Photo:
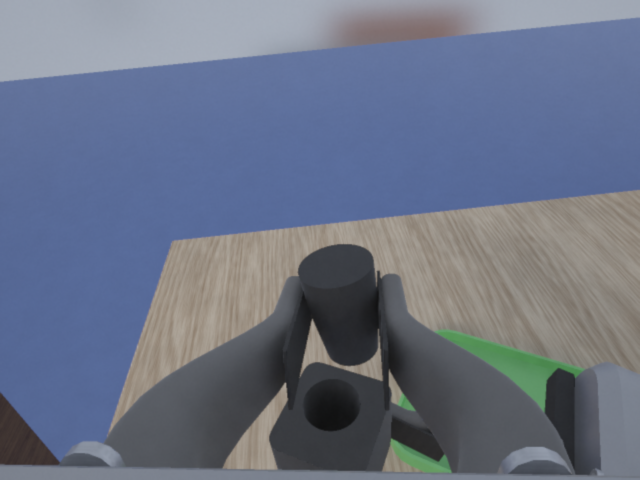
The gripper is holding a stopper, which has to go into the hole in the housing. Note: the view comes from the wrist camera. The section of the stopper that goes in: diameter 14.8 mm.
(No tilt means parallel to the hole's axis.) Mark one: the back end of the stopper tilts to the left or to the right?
left
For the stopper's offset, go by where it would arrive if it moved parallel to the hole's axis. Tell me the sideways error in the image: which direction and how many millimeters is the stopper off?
Right, 6 mm
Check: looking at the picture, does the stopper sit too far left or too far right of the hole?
Too far right
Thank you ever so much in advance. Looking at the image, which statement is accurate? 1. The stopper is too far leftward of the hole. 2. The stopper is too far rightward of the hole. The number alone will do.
2
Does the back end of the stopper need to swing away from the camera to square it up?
No
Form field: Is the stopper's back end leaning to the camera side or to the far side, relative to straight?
The back end leans 6.7° to the far side.
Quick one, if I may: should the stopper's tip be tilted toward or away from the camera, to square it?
Away
